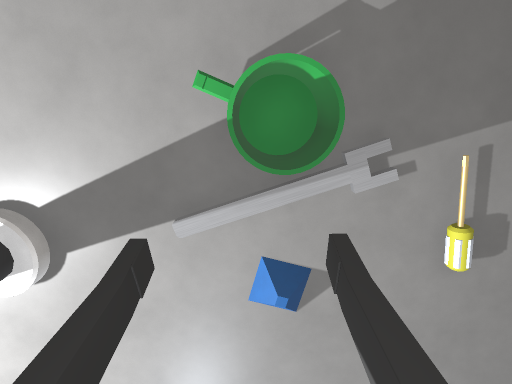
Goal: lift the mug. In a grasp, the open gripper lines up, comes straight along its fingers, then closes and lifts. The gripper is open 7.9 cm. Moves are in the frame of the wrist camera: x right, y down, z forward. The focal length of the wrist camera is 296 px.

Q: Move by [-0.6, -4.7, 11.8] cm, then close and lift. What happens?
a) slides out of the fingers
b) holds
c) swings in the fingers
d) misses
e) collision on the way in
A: e

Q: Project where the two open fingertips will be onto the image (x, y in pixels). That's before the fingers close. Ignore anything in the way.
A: [192, 169] and [286, 166]
